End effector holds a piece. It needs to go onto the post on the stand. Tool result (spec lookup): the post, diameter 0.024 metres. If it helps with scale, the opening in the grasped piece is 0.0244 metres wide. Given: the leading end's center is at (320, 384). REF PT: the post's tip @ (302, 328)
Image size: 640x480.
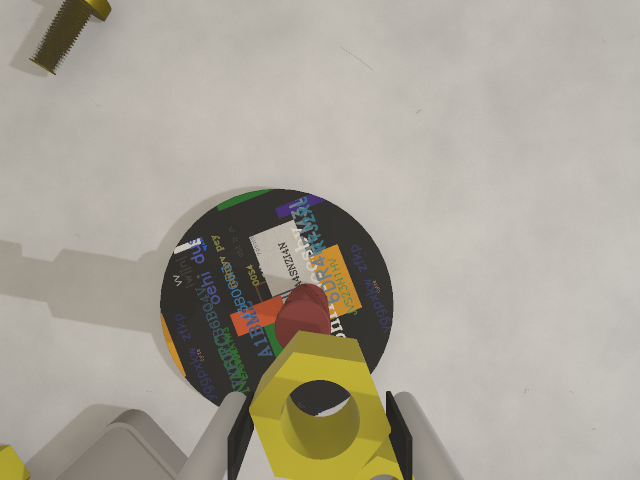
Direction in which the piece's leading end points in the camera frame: [0.00, 0.00, 1.00]
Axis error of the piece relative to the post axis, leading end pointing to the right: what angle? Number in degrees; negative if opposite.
0
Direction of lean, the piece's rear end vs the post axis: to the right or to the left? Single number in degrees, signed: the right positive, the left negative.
0
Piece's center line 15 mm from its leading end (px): (320, 408)
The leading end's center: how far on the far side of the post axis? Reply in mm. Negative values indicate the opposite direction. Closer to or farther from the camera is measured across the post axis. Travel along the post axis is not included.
17.8
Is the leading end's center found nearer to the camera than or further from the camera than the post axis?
Further
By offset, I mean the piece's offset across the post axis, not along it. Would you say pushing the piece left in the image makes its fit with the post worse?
No
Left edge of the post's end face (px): (275, 326)
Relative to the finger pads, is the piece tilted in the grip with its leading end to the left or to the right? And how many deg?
0°
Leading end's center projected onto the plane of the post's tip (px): (320, 374)
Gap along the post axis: 8.2 mm
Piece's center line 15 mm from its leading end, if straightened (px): (319, 408)
